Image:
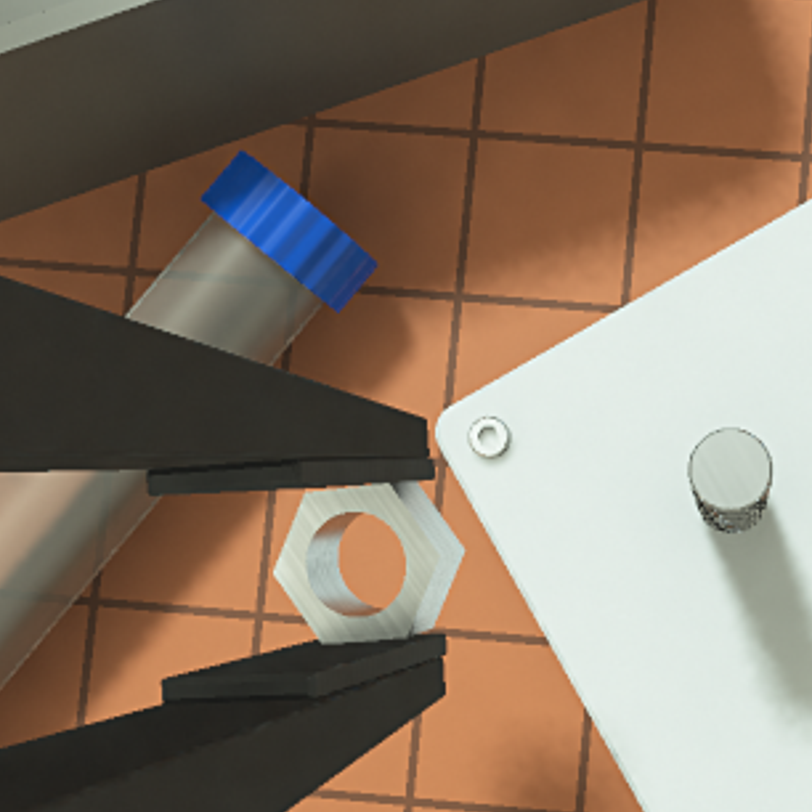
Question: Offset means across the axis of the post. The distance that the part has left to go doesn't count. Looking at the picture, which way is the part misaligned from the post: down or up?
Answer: Down

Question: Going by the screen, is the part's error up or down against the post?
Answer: The error is down on the screen.

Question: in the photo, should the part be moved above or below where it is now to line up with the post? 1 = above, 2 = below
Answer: 1

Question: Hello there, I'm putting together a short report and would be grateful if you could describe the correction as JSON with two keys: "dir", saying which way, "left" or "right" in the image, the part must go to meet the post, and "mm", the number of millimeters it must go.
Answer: {"dir": "right", "mm": 29.9}

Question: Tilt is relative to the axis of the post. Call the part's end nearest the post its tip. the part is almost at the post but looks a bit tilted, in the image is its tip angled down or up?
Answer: its tip is angled up.

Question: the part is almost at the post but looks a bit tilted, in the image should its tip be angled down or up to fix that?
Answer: its tip should be angled down.

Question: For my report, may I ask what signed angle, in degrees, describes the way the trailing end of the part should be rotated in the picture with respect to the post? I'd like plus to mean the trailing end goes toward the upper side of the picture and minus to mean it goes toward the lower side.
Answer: +7°

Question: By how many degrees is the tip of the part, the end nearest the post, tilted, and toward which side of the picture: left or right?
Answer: 9° to the right

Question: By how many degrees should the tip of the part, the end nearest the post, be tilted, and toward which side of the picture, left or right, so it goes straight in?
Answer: 9° to the left
